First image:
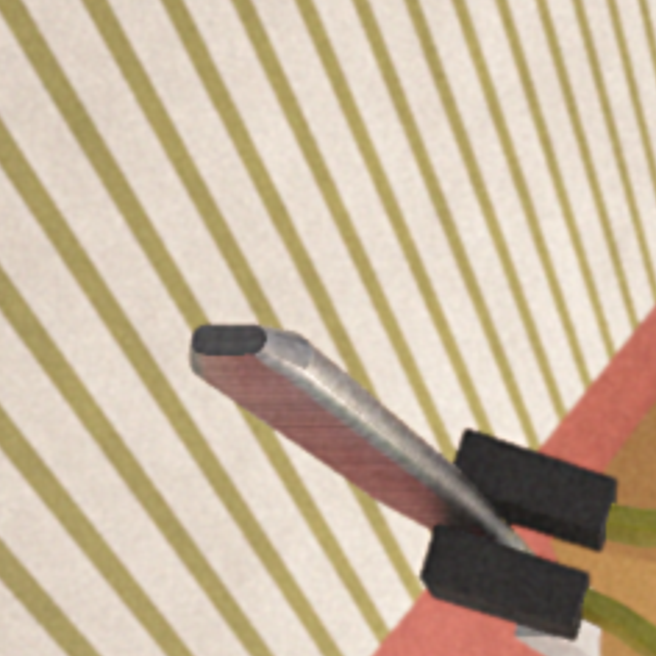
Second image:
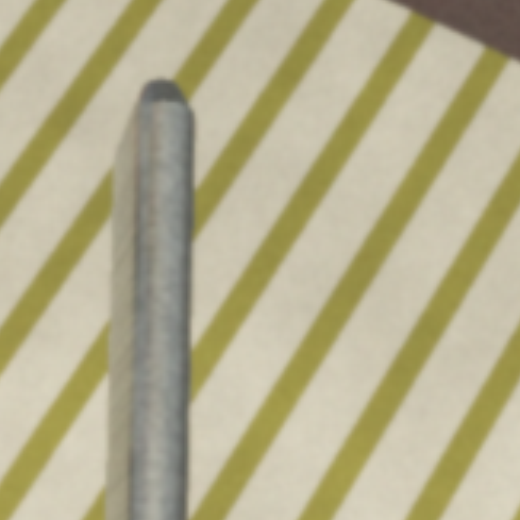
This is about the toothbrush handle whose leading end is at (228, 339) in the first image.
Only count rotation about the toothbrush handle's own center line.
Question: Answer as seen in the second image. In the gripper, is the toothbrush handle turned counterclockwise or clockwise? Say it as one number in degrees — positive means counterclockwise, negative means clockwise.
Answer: -14

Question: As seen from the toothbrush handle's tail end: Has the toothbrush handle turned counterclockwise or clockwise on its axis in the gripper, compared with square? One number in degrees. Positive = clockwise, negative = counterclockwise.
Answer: 14
